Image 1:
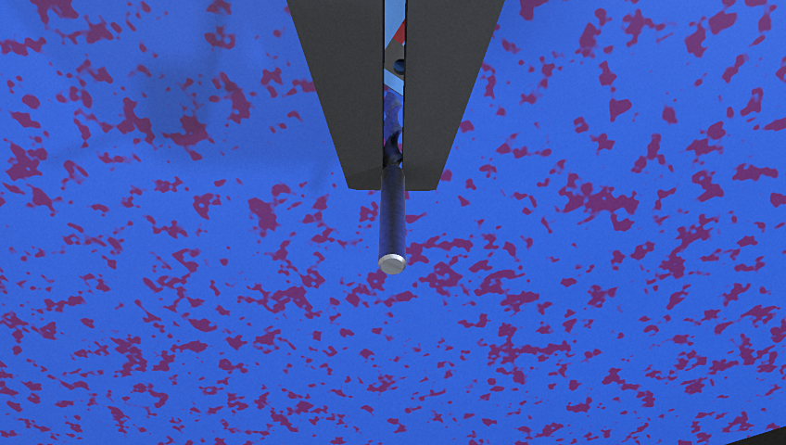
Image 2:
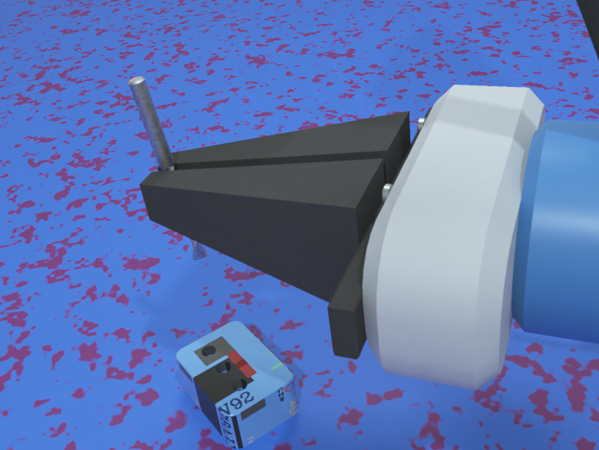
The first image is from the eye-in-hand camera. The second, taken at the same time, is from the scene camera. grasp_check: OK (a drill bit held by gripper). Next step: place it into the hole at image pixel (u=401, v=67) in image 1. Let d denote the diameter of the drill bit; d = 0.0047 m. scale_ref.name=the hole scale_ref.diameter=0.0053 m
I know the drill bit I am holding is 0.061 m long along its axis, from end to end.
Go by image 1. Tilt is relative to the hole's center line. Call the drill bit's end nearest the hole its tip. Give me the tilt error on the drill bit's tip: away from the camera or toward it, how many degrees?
Toward the camera, 7°

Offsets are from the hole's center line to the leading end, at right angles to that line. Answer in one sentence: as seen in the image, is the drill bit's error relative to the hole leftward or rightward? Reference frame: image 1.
Its error is leftward.

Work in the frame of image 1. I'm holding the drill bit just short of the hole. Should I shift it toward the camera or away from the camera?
I should shift it away from the camera.

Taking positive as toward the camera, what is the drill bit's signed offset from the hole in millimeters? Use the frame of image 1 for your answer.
+3.5 mm

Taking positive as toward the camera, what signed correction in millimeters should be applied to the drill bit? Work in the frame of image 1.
-3.5 mm
